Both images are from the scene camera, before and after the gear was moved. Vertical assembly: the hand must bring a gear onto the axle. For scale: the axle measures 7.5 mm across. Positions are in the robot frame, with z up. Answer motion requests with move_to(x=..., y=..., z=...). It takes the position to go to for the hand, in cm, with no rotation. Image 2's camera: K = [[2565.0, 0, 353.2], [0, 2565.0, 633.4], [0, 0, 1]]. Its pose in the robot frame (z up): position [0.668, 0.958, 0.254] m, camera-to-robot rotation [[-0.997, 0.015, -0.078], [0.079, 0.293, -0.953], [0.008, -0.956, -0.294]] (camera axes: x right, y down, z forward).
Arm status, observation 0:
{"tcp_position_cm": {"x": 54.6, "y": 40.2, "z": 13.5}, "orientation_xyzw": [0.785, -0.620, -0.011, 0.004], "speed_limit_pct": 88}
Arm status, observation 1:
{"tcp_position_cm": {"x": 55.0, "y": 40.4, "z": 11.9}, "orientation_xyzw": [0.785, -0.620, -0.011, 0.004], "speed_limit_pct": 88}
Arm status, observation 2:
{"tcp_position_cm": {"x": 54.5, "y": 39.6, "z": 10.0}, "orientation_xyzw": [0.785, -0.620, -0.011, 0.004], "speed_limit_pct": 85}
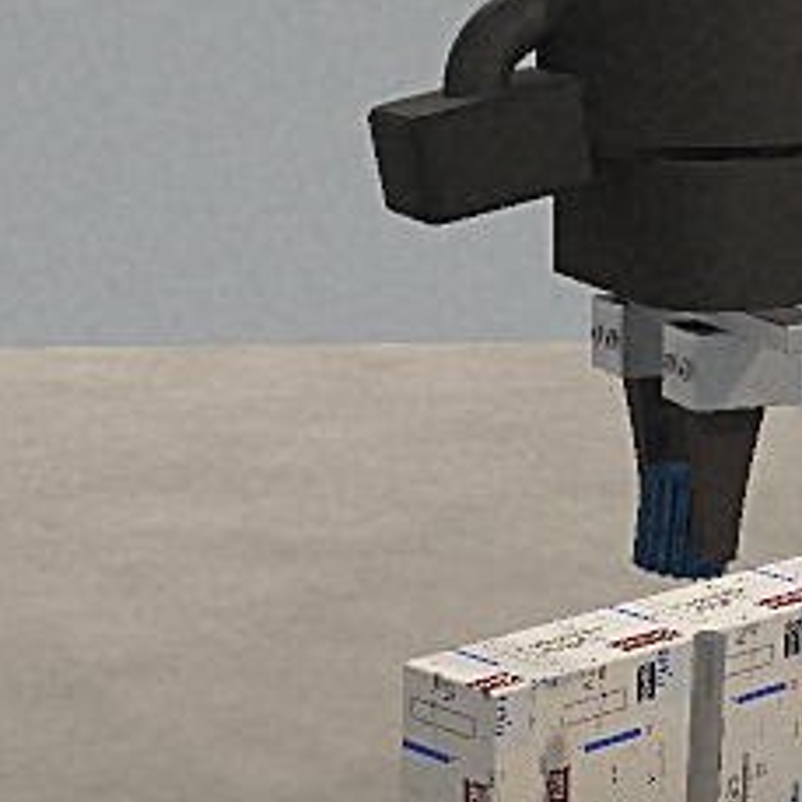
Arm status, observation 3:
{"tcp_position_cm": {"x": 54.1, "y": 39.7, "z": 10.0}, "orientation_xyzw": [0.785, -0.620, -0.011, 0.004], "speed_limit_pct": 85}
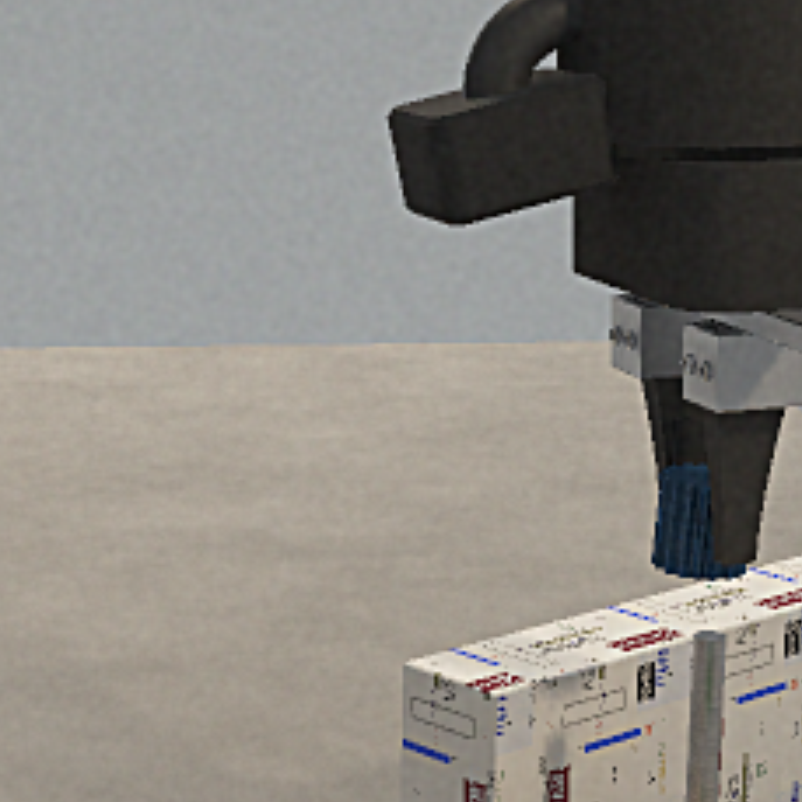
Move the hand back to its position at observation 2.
move_to(x=54.5, y=39.6, z=10.0)
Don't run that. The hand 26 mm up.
move_to(x=54.1, y=39.7, z=12.6)
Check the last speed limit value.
85%
